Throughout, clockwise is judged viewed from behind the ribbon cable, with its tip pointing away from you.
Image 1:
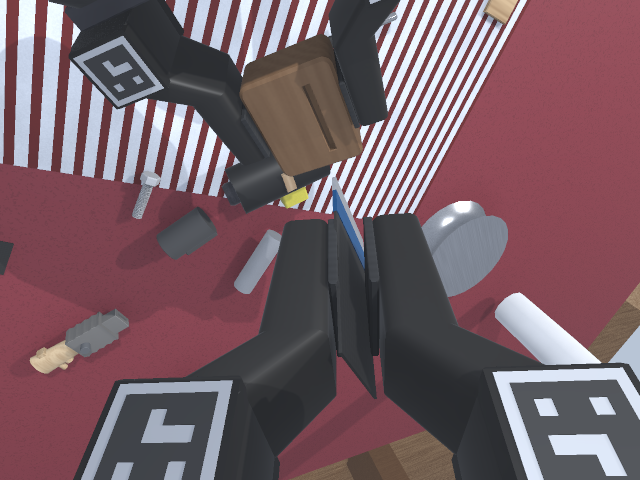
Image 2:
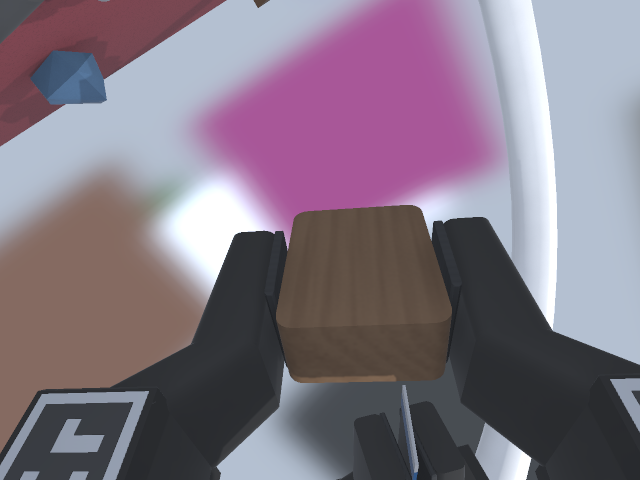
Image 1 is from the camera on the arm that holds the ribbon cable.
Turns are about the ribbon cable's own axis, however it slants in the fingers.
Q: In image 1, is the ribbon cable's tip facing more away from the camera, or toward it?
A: away
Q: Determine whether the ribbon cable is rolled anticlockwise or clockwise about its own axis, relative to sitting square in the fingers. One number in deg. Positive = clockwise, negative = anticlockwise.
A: -14
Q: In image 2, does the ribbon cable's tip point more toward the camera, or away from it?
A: toward
